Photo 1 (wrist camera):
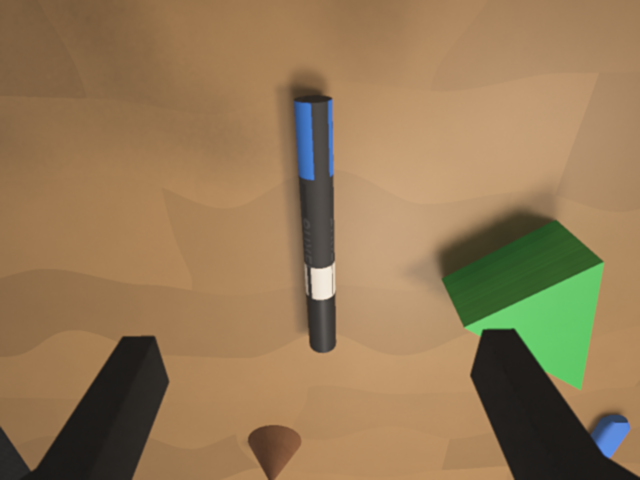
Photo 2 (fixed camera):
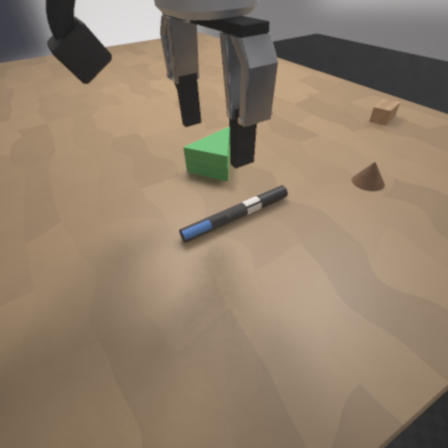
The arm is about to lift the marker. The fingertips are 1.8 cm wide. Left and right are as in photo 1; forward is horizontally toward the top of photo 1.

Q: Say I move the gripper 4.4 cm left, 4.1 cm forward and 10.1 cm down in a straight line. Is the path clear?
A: No.
